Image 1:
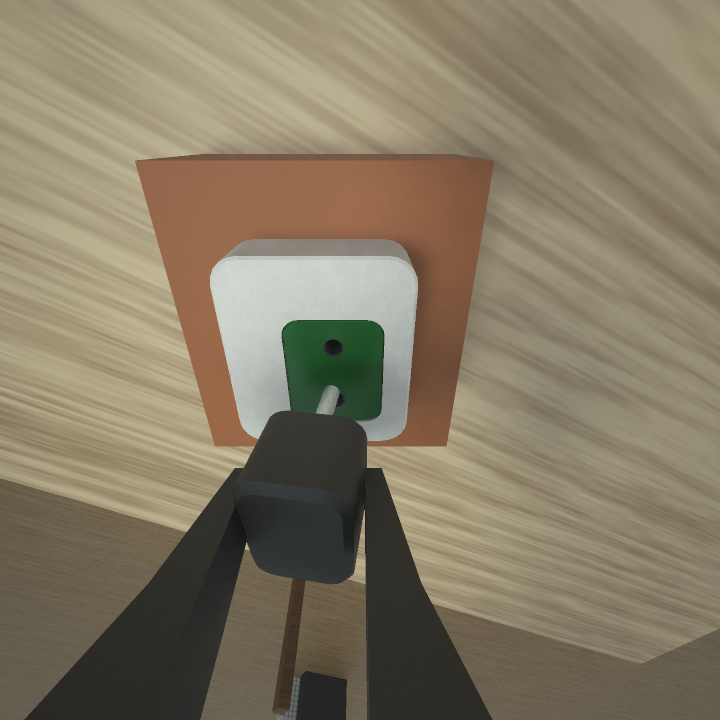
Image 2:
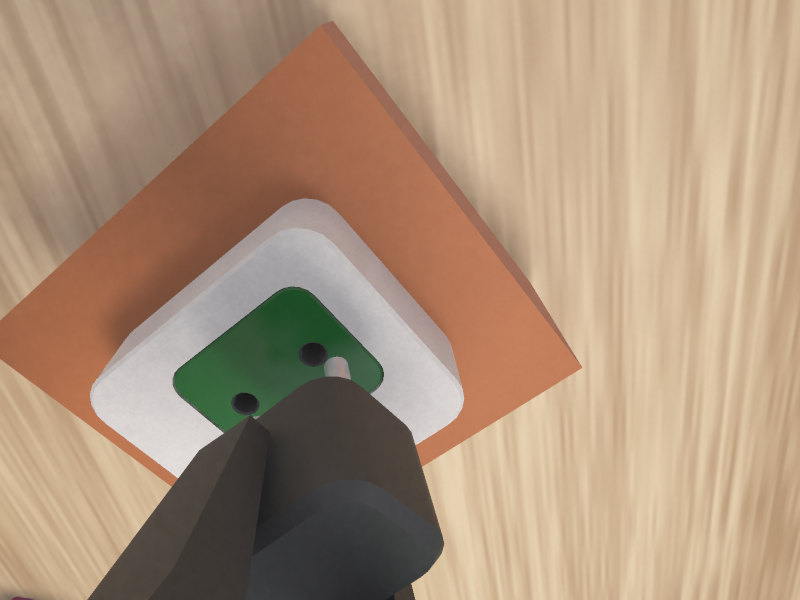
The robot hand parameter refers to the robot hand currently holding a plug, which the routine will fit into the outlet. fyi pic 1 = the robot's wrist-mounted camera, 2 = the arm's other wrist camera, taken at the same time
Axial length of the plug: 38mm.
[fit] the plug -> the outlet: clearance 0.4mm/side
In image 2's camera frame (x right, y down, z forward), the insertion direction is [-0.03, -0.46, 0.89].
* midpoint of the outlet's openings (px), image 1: (334, 375)
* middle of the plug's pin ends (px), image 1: (333, 415)
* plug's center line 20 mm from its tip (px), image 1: (316, 471)
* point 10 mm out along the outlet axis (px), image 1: (332, 394)
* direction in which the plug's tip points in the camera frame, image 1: [0.15, -0.56, 0.81]
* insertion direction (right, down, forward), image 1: [0.00, -0.52, 0.86]
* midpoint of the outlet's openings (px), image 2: (278, 379)
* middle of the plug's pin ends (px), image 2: (296, 394)
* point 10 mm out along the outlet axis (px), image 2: (271, 409)
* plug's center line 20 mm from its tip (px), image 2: (302, 478)
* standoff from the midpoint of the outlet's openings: 11 mm
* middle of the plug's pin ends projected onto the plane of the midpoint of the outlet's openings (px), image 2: (302, 361)
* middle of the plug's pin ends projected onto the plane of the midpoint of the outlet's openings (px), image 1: (336, 392)

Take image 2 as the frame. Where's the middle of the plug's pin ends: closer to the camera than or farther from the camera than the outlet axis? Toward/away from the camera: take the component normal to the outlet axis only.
closer

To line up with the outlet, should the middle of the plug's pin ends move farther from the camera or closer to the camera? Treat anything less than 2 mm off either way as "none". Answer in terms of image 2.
farther

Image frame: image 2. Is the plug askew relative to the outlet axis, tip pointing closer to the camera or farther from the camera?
closer

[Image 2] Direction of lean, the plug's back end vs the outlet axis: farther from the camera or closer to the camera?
farther

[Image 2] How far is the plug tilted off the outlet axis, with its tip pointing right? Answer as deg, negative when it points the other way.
-9.0

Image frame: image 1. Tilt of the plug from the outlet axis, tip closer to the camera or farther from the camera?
closer

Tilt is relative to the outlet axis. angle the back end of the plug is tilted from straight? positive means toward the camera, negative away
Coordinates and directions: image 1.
-4.4°
